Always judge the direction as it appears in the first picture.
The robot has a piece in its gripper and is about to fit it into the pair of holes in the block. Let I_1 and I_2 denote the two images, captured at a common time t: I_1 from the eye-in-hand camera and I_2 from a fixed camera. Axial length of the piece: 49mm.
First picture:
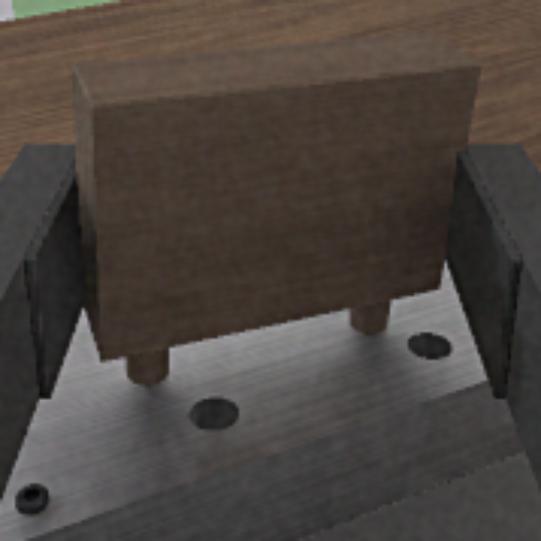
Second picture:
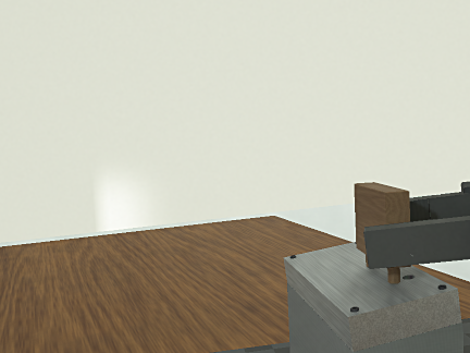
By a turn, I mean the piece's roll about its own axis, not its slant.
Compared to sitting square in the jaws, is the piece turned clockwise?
no
